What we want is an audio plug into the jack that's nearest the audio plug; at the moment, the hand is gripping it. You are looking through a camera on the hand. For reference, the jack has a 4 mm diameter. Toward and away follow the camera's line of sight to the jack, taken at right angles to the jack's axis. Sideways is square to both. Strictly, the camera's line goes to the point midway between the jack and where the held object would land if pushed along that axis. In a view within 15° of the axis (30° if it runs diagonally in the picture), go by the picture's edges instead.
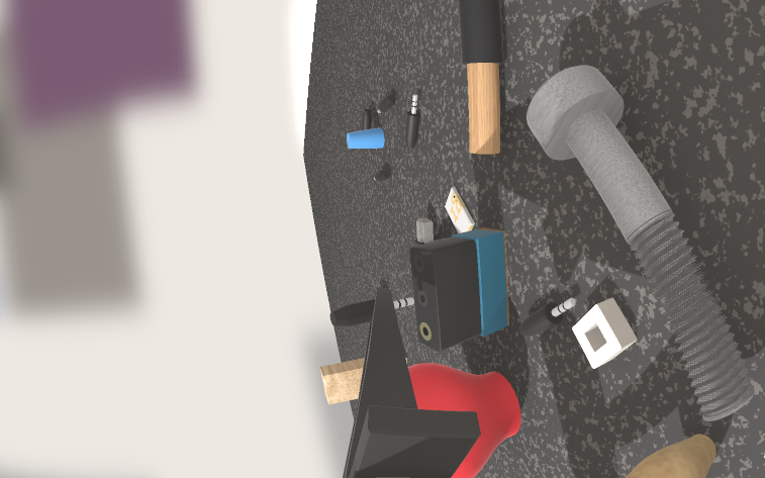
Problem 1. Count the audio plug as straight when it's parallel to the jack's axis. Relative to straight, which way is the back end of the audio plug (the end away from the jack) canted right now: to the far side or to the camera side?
Camera side
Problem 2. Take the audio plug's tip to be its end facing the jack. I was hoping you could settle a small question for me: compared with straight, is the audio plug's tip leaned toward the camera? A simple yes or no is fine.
No
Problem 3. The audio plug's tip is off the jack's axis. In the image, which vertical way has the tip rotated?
Down
